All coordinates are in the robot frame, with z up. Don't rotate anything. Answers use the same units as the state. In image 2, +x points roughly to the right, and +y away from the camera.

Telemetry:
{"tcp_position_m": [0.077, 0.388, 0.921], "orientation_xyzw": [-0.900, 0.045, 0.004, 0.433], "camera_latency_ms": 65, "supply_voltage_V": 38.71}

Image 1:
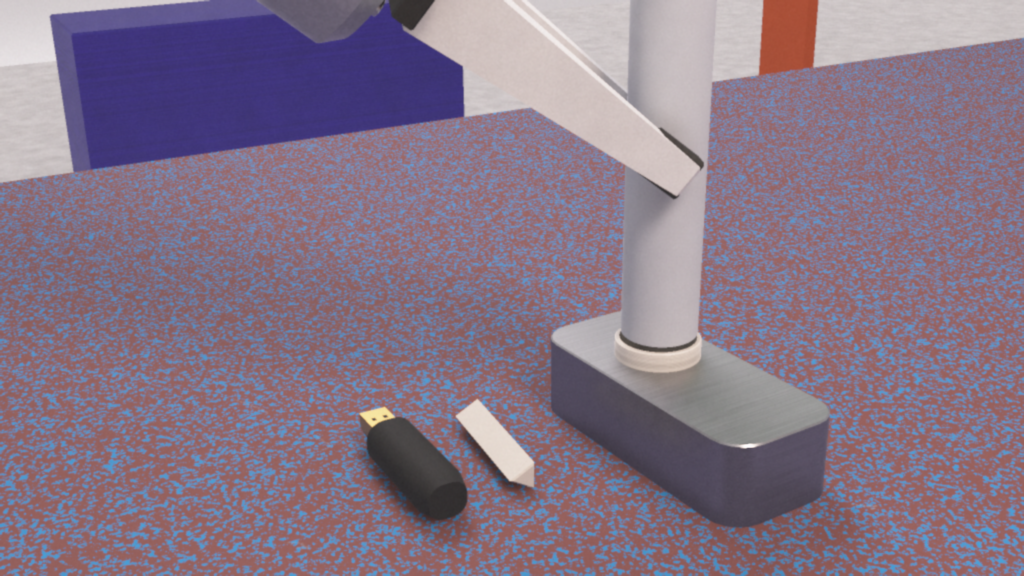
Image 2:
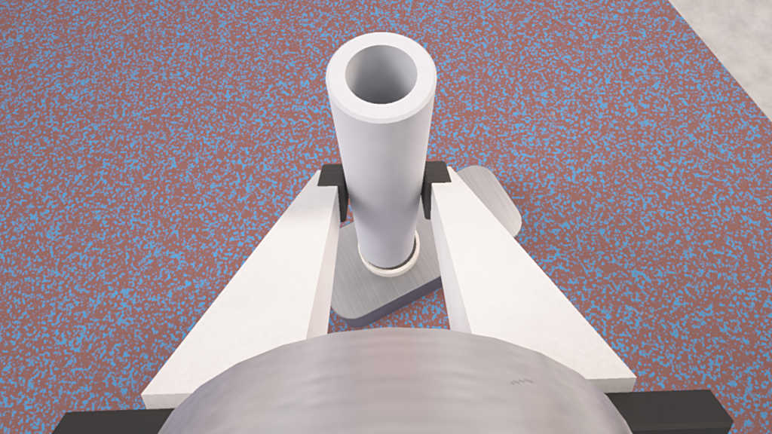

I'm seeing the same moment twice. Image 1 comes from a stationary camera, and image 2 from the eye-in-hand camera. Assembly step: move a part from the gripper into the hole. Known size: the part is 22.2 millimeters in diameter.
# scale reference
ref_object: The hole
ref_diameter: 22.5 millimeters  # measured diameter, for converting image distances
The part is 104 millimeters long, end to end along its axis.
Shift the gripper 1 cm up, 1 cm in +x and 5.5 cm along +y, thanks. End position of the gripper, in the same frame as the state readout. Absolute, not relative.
[0.087, 0.443, 0.931]
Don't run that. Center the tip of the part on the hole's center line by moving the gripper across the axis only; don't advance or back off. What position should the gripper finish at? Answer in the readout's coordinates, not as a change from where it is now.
[0.078, 0.387, 0.921]
